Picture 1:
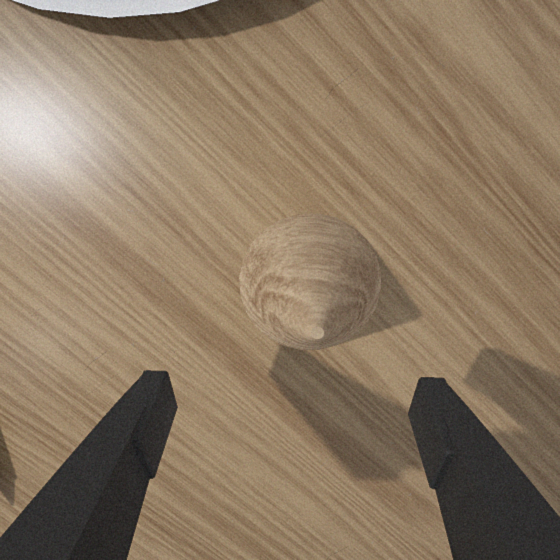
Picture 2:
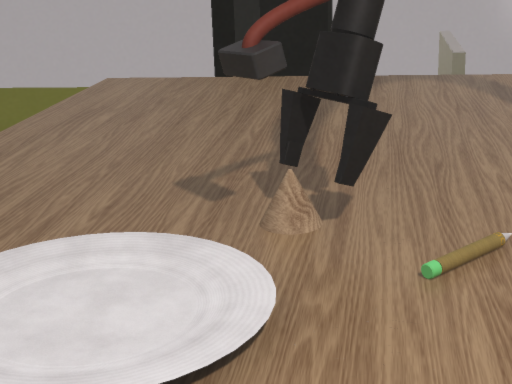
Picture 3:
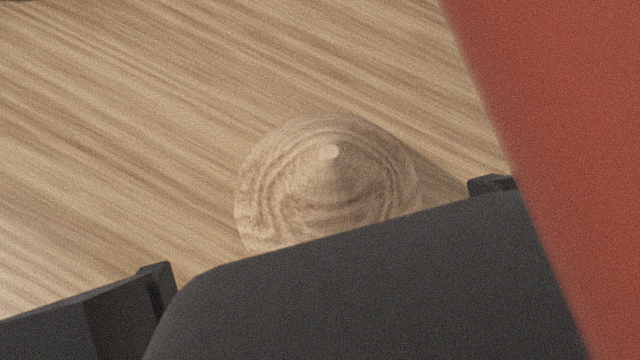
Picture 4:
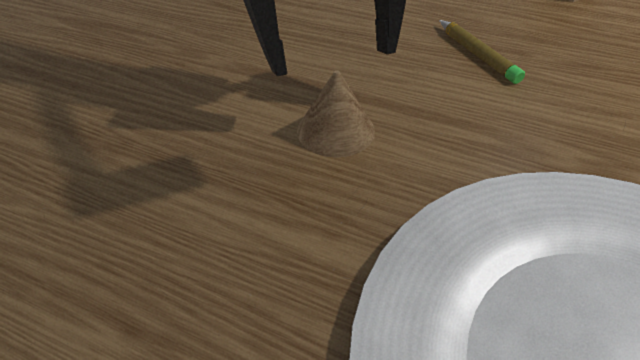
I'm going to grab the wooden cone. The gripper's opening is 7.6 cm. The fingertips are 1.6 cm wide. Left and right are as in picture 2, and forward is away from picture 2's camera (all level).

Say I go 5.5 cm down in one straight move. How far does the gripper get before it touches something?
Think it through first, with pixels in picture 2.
Path of the gripper's tip: [314, 174] to [315, 228]
Height above the table: 4.5 cm to -0.9 cm
After 4.3 cm, a finger hits the table at [294, 206].
Answer: About 4.3 cm
